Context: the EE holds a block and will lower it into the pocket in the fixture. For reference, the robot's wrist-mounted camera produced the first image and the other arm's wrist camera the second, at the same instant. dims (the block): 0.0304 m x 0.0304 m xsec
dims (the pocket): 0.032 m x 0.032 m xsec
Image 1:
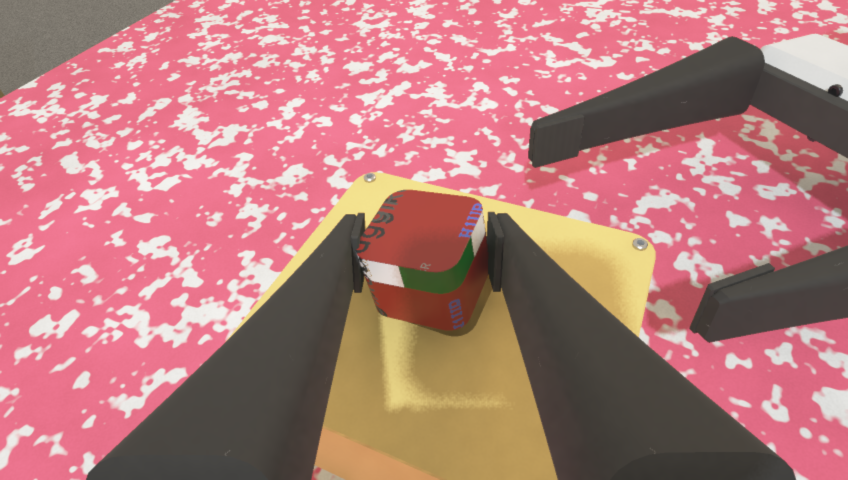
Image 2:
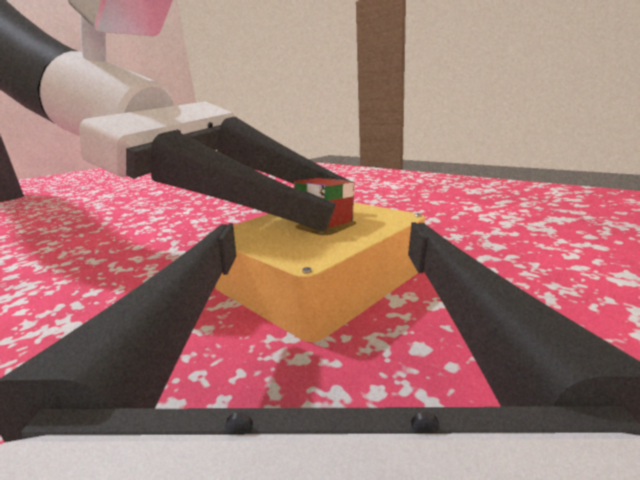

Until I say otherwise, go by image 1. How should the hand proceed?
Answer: Tilt the block's back end 6 degrees right and 3 degrees towards the camera, pivoting on its lower end. Twist it 2 degrees clockwise, as seen from its back end. Move the block 2 mm right and 2 mm away from the camera. Then push it straight in.

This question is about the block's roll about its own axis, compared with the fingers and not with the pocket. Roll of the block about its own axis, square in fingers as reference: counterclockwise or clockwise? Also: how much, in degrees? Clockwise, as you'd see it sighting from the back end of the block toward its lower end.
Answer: Clockwise, 23 degrees

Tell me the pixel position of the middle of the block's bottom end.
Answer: (433, 285)

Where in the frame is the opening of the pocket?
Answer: (438, 286)

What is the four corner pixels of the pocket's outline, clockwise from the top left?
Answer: (414, 239), (503, 264), (467, 342), (370, 309)

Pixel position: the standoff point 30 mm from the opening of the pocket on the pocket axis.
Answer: (433, 217)

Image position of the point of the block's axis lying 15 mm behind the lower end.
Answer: (425, 251)

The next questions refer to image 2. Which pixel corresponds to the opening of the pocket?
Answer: (325, 224)

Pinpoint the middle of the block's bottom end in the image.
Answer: (323, 220)

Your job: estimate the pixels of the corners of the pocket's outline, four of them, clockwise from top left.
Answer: (290, 227), (324, 214), (360, 222), (326, 237)

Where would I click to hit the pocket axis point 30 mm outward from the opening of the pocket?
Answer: (322, 178)

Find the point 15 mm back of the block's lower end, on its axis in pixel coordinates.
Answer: (324, 197)

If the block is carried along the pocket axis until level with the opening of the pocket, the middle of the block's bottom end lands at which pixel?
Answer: (324, 223)

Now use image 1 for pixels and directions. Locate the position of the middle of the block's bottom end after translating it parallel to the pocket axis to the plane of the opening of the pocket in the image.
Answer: (433, 290)

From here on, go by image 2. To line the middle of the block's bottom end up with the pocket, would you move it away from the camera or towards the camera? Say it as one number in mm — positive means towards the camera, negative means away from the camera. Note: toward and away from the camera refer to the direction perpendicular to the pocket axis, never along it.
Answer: 2

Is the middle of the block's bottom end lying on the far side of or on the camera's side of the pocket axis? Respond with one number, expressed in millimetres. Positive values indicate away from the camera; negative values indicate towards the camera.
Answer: 2
